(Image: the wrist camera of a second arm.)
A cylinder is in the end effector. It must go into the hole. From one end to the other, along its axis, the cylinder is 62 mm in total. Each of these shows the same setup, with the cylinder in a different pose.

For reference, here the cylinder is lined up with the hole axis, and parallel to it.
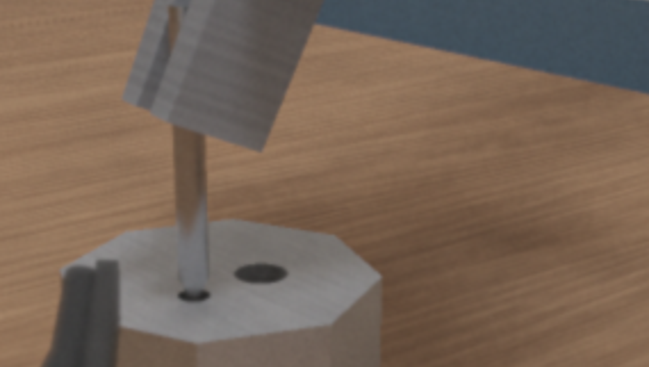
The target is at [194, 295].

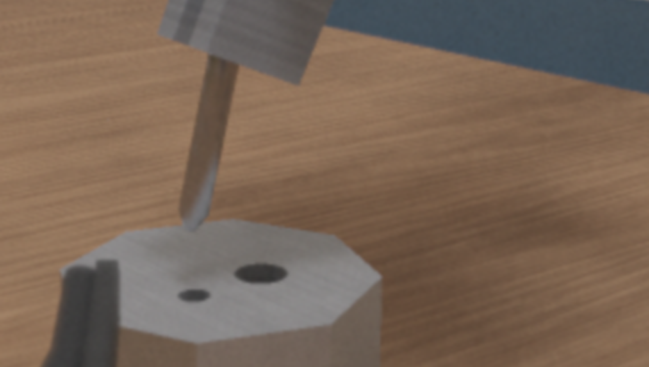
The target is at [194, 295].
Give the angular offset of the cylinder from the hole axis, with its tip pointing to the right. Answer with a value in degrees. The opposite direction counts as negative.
-13
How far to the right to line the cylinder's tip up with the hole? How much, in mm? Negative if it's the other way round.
0

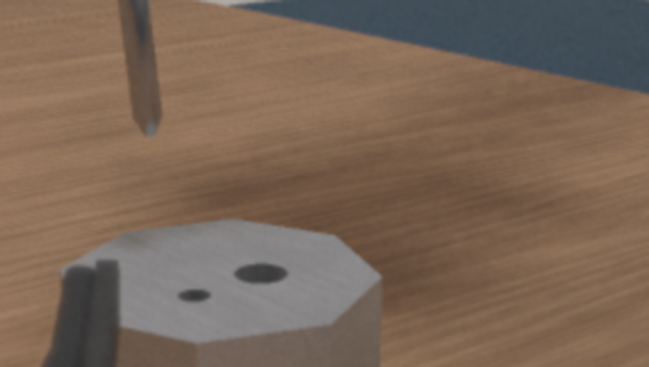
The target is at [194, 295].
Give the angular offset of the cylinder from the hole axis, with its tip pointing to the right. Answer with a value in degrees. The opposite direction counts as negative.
+5
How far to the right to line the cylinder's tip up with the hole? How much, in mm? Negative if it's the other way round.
+8
